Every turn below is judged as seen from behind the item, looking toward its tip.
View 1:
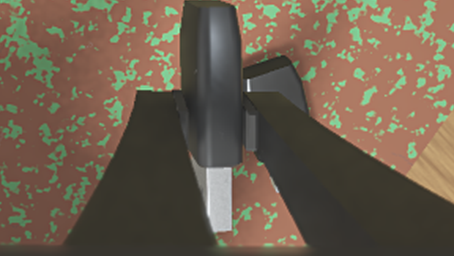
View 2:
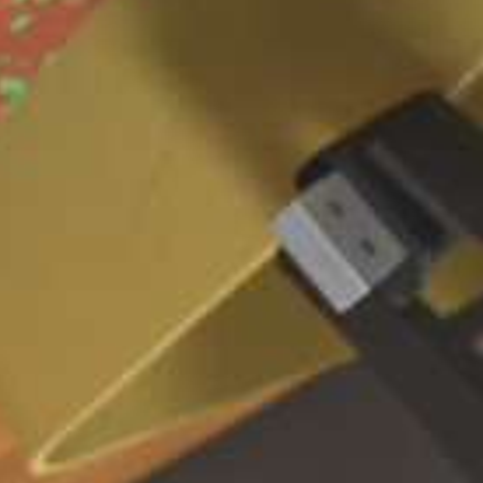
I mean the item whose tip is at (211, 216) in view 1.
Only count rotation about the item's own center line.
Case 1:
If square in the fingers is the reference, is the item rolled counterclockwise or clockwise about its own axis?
counterclockwise
